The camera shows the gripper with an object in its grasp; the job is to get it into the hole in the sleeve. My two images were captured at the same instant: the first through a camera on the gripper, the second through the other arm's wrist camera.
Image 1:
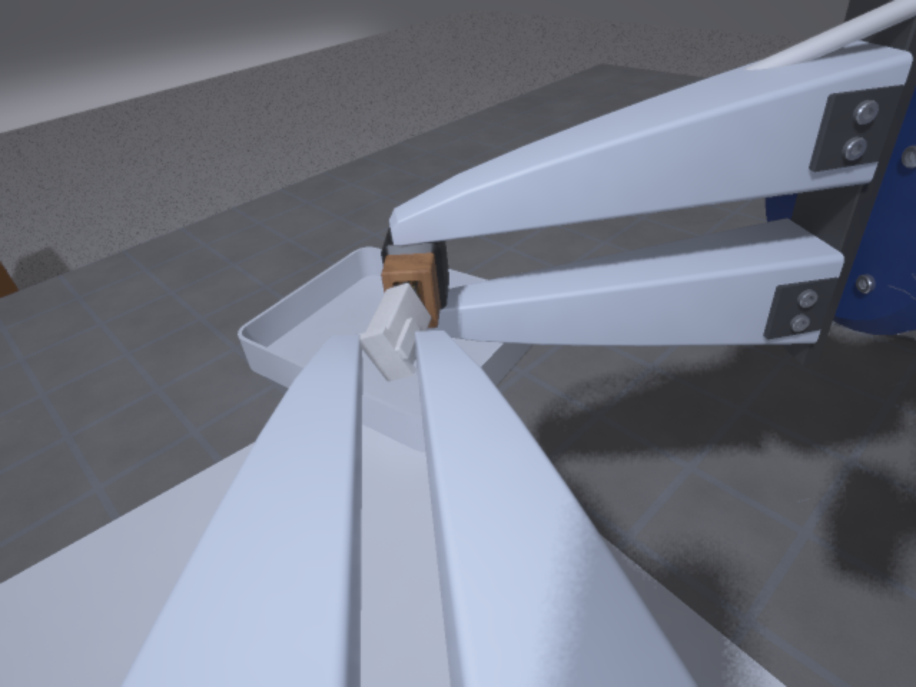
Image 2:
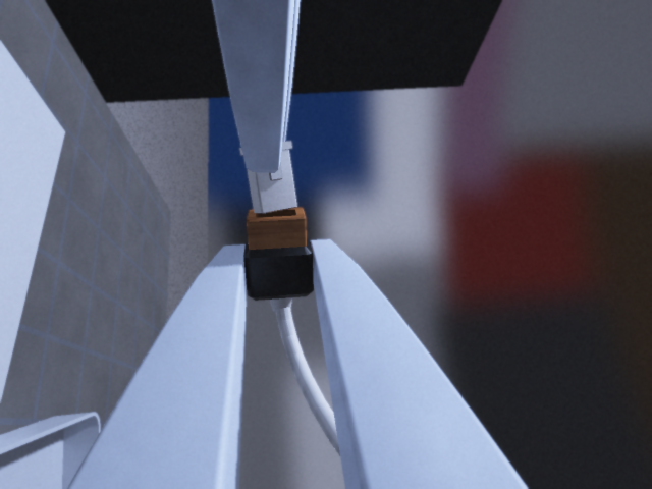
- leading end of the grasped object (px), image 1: [409, 303]
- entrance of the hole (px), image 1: [410, 301]
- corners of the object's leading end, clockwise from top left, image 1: [385, 289], [408, 281], [432, 317], [409, 324]
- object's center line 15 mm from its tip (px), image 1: [389, 347]
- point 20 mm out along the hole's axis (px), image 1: [399, 355]
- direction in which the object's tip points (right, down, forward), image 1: [0.23, -0.67, 0.71]
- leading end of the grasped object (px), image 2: [275, 210]
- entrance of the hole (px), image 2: [275, 213]
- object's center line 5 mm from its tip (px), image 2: [273, 192]
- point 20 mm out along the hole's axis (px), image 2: [271, 140]
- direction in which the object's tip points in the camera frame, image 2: [0.14, 0.98, 0.16]
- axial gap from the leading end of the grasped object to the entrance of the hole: 0.8 mm
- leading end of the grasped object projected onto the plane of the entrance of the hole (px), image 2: [275, 213]
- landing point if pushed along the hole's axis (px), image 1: [409, 301]
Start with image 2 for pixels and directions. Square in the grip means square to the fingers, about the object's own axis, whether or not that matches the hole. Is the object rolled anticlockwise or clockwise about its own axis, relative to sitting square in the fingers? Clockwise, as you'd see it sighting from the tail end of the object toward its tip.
anticlockwise
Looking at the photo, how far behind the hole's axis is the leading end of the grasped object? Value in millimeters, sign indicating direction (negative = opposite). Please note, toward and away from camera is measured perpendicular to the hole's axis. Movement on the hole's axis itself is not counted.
+0.1
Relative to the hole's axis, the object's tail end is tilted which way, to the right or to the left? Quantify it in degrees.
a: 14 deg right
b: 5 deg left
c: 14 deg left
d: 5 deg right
b
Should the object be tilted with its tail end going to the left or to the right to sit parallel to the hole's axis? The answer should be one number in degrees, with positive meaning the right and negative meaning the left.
+5
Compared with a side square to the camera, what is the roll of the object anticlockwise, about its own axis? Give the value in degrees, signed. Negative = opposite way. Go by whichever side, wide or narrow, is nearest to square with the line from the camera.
+22
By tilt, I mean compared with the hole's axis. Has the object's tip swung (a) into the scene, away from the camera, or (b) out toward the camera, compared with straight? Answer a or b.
b
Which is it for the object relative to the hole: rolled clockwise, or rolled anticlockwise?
anticlockwise
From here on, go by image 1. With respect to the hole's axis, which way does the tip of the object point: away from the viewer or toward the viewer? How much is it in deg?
toward, 8 deg
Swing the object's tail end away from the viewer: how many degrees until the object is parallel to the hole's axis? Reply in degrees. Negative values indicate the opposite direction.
-8
